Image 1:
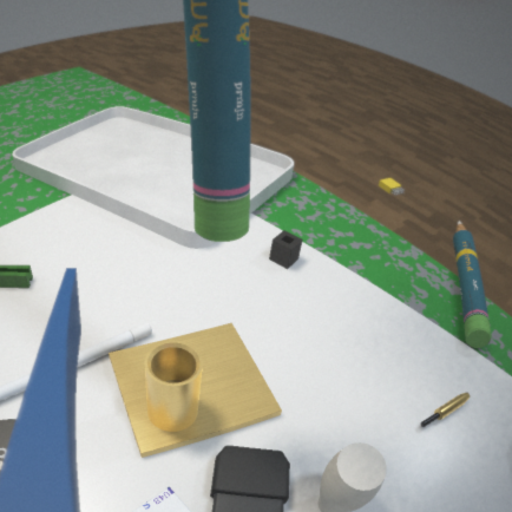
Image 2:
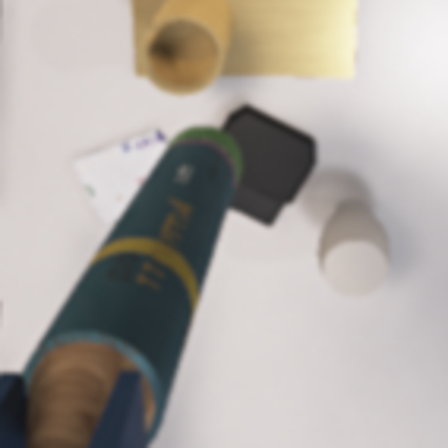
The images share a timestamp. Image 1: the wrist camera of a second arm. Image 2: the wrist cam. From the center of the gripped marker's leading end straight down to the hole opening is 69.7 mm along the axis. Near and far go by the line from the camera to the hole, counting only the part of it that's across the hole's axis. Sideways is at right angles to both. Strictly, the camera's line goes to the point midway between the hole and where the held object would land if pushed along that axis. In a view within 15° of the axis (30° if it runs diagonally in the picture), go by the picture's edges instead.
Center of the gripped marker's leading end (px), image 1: (221, 230)
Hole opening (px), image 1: (173, 362)
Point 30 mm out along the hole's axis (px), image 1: (174, 314)
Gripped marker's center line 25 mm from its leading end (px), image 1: (221, 159)
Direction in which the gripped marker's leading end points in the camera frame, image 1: [0.08, 0.83, 0.55]
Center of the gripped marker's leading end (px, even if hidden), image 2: (203, 162)
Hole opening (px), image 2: (180, 56)
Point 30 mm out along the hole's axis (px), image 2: (165, 88)
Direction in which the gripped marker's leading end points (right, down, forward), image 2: [0.00, -0.48, 0.88]
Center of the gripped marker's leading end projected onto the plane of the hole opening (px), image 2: (229, 71)
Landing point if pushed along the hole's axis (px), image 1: (208, 362)

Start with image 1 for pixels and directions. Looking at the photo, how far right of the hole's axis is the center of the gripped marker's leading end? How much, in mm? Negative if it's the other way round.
15.2

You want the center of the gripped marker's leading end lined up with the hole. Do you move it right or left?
Left

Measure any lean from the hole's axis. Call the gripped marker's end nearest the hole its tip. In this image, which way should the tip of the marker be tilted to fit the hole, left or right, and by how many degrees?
Left, 4 degrees

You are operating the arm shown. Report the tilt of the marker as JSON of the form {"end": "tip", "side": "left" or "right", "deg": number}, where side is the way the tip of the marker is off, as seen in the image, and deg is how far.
{"end": "tip", "side": "right", "deg": 4}

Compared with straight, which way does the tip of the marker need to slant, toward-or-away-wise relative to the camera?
Away from the camera
